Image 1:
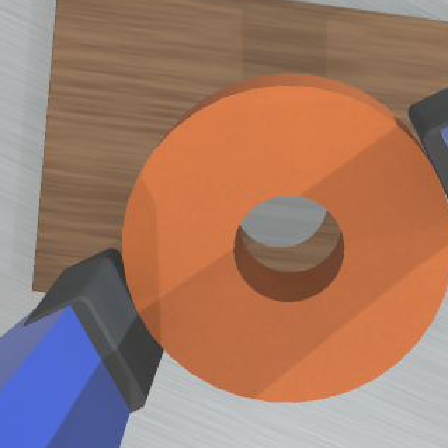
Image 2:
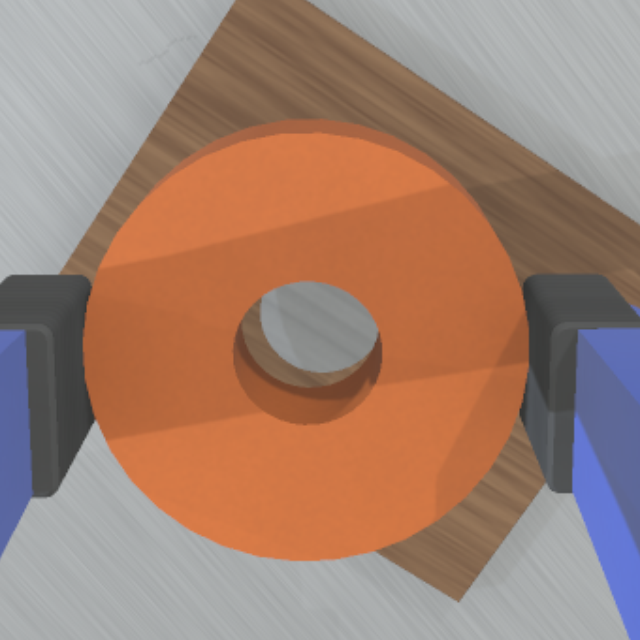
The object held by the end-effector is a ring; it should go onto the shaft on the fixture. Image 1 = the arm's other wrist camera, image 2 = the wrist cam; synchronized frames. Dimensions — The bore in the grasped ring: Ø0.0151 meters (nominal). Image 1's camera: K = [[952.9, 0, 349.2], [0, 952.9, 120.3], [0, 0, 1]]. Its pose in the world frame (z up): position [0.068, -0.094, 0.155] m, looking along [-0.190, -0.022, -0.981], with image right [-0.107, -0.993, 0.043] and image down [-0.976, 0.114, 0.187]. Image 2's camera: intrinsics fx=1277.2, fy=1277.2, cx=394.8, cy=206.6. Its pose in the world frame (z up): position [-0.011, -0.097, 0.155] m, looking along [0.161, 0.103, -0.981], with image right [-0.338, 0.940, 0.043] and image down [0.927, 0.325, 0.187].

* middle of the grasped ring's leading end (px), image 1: [290, 223]
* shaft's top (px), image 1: [280, 202]
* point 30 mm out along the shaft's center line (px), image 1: [273, 267]
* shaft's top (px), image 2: [322, 312]
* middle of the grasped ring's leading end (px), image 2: [310, 321]
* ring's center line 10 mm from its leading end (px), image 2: [308, 348]
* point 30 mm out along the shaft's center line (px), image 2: [318, 398]
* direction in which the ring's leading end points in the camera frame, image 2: [-0.04, -0.19, 0.98]
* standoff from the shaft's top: 8.9 mm
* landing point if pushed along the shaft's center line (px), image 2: [312, 300]
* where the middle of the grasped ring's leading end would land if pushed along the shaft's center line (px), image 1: [291, 207]
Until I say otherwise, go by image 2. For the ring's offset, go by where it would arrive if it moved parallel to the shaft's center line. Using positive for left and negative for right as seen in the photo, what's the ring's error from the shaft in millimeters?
+1.3 mm
